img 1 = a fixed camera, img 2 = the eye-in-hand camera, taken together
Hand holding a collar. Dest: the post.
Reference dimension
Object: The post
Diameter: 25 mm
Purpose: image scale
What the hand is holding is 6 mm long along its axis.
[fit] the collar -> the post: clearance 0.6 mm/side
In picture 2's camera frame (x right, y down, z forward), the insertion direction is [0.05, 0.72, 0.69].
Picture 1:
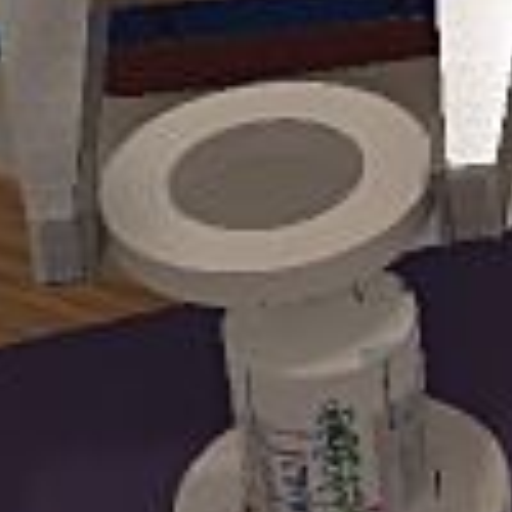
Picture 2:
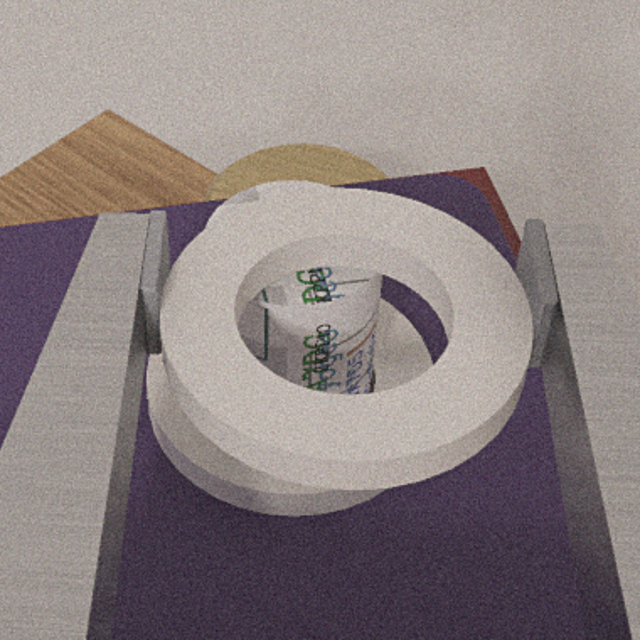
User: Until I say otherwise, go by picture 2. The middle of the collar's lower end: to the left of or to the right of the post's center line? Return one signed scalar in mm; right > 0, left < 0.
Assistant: 6.7

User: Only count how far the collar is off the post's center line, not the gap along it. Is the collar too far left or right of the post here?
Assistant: right

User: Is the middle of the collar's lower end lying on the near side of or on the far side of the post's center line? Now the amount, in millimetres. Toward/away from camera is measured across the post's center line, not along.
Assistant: 20.8 mm to the near side

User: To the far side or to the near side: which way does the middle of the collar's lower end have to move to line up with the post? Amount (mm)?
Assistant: 20.8 mm to the far side

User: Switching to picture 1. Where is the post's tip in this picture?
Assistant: (319, 317)

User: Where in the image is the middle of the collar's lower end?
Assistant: (270, 209)

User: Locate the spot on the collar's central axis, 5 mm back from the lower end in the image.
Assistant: (266, 178)

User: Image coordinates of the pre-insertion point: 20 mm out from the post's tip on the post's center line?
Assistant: (302, 189)

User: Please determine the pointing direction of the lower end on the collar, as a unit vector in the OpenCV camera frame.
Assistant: [0.05, 0.89, 0.46]

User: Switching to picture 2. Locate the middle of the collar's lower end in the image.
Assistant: (340, 341)

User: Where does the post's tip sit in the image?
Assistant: (293, 240)

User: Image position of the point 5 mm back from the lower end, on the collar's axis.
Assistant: (342, 313)

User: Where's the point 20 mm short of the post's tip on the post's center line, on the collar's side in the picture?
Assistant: (296, 126)

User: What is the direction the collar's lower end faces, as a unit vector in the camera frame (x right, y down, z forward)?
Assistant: [0.05, 0.72, 0.69]

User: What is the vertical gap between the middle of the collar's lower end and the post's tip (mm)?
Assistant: 3.2

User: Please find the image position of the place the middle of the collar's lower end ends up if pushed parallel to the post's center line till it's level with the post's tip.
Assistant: (339, 357)

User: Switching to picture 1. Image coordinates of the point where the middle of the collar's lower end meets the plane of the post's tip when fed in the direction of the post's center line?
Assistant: (273, 228)

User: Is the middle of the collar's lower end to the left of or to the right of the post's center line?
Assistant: left

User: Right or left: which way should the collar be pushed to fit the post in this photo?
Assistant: It should be pushed to the right.
